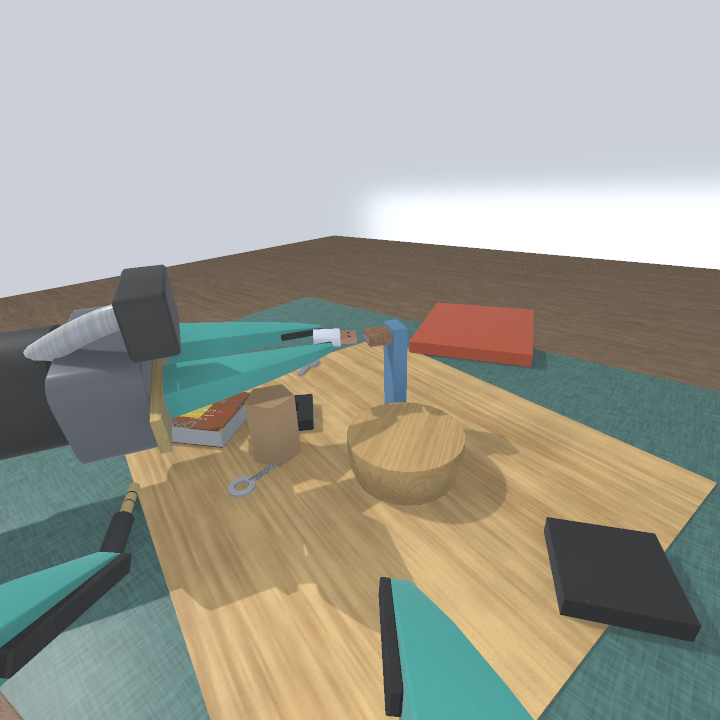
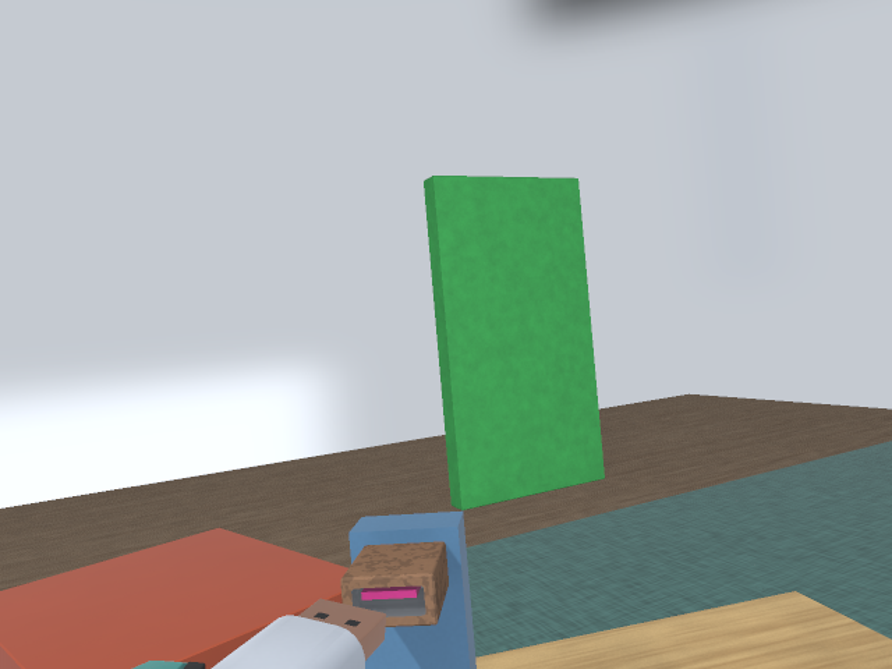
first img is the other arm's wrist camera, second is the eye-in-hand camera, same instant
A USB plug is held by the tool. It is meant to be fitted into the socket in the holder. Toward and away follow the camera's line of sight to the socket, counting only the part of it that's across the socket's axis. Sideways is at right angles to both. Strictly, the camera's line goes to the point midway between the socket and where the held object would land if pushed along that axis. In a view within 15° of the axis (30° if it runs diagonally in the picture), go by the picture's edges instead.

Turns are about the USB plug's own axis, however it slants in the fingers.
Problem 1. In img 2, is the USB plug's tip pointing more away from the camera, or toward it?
Away
